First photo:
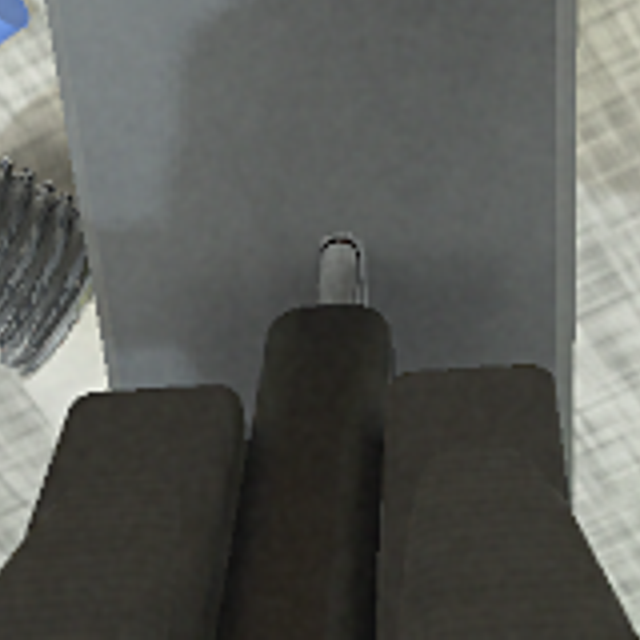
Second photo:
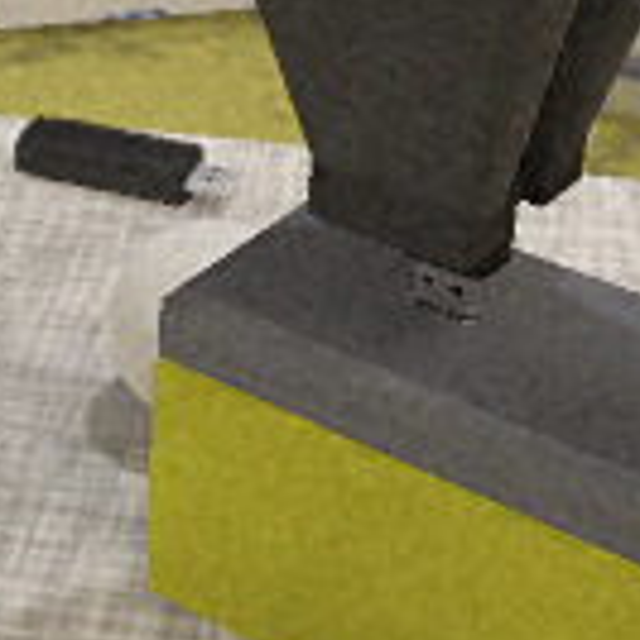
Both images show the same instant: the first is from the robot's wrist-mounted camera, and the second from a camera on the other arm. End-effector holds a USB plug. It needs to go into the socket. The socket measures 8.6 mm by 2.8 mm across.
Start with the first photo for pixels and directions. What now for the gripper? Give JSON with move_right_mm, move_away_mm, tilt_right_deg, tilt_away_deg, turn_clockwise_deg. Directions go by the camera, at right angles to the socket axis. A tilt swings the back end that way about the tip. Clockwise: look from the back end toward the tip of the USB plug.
{"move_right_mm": 0.0, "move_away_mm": 0.0, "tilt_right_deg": 0, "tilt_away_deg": 0, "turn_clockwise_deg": 0}
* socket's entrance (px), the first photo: [342, 283]
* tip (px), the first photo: [342, 285]
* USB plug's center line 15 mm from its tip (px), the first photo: [321, 504]
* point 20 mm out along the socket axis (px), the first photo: [312, 599]
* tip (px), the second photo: [444, 304]
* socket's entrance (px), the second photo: [444, 305]
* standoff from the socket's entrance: 0.2 mm
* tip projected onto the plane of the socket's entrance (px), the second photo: [444, 305]
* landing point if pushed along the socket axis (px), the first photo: [342, 283]
